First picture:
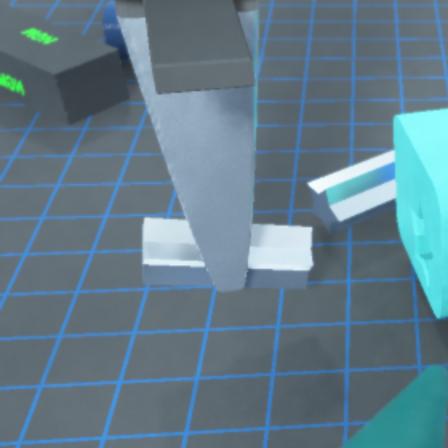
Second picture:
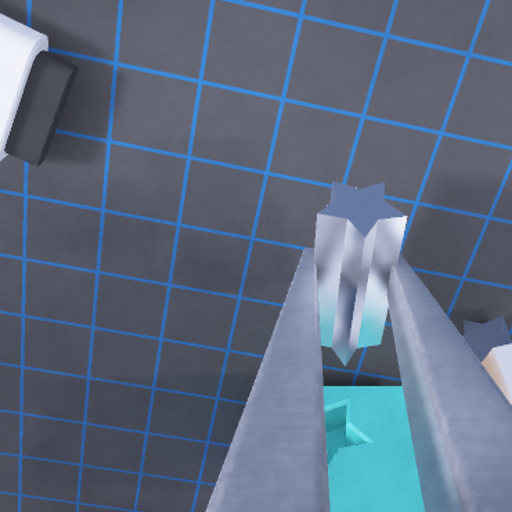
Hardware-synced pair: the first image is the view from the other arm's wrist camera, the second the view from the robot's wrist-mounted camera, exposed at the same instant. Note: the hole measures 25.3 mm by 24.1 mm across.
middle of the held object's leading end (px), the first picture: [307, 255]
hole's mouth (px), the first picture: [421, 242]
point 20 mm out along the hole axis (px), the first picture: [359, 252]
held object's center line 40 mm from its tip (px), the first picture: [171, 249]
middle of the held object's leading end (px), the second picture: [343, 333]
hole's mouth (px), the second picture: [323, 428]
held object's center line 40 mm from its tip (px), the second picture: [357, 229]
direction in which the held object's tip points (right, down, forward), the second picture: [-0.04, 0.77, 0.64]
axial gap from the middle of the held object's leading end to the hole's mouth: 35.8 mm
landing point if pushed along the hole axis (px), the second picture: [339, 425]
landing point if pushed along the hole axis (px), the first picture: [417, 237]
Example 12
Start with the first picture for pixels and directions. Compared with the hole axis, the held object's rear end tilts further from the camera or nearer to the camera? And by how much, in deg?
nearer, 6.3°
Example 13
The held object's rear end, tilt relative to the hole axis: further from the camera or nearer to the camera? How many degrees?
nearer, 6.3°
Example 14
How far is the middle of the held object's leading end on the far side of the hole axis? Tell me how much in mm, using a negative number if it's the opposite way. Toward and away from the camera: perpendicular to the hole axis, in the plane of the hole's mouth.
4.6
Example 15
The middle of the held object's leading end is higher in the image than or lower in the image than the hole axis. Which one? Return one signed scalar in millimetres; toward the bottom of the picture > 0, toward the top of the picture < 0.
-1.8
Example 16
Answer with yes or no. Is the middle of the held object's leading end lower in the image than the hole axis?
no
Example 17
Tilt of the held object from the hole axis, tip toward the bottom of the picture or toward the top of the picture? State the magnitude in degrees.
down, 11.9°
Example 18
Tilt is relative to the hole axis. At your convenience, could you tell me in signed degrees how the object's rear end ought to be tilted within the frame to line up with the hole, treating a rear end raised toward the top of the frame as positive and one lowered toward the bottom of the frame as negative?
-11.9°
